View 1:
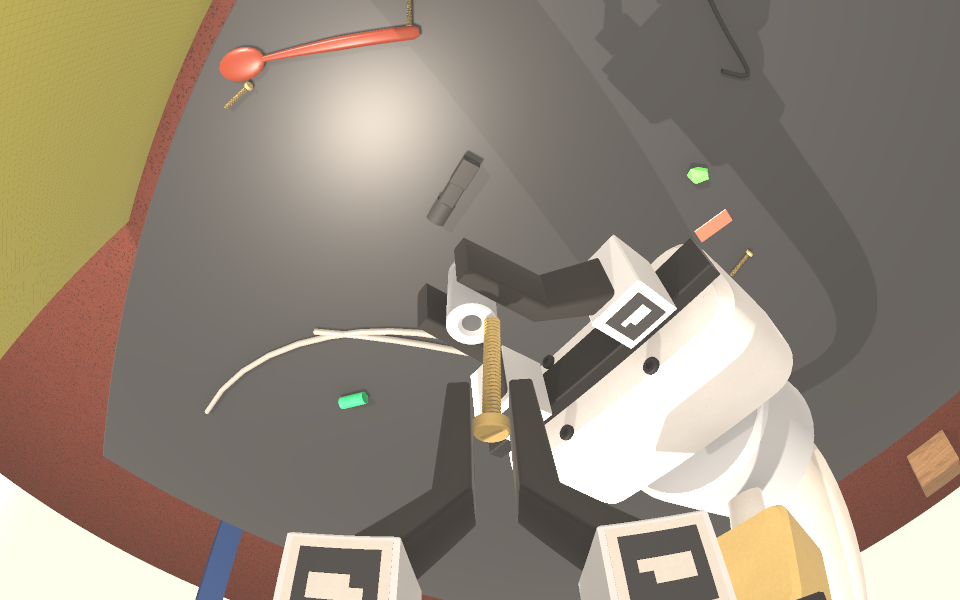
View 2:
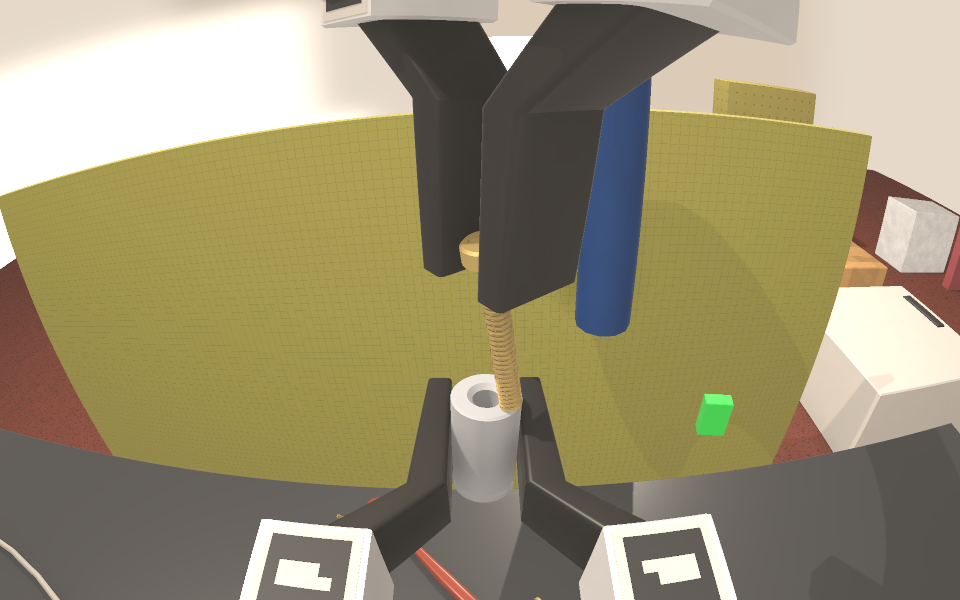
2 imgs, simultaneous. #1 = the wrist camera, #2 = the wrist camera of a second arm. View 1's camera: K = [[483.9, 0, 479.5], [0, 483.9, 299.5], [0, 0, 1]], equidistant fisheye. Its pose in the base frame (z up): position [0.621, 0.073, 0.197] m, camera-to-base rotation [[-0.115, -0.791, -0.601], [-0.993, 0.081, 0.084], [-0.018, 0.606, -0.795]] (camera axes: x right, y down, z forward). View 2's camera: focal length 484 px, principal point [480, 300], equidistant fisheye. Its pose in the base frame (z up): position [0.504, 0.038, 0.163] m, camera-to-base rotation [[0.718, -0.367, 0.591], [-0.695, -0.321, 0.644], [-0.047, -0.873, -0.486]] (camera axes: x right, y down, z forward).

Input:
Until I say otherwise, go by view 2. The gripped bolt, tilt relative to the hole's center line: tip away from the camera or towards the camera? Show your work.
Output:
If it were straight, the gripped bolt would be seen about 48° from end-on
It's seen about 45° from end-on
Its back end leans 48 - 45 = 3° towards the camera, so its tip points away from the camera
=> away
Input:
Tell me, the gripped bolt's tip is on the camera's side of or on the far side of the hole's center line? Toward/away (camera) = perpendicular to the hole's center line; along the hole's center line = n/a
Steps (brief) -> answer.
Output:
View 2: tip at [510, 404], hole at [486, 394]
View 1: tip at [492, 321], hole at [471, 325]
Let g be the gap along the axis, d the offset away from view 2's camera, and s the offset to the right in view 2
s ≈ 4.2 mm
In view 2 it looks -1.5 mm out along the axis: 0.76 g + 0.65 d - 0.02 s = -1.5
In view 1 it looks -0.8 mm out along the axis: 0.61 g - 0.53 d - 0.59 s = -0.8
Solving: g = 0.4 mm, d = -2.7 mm
=> camera's side
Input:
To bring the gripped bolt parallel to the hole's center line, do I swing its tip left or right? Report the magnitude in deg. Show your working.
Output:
Tip at [510, 404]
10 mm back along its center line: [504, 359]
If it were straight, that would be at [514, 356]
The difference has a component of 9.9 px left
At about 6.45 px/mm, that's 9.9 / 6.45 = 1.5 mm
Its back end leans asin(1.5 / 10) = 9° that way, so its tip points right
=> 9° left
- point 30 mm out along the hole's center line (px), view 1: [474, 420]
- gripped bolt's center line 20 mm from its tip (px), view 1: [491, 390]
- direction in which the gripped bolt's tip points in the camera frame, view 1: [0.02, -0.69, 0.72]
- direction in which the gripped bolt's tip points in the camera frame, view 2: [0.14, 0.83, 0.54]
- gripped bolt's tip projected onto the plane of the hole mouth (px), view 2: [510, 406]
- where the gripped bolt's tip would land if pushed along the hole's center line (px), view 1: [491, 320]
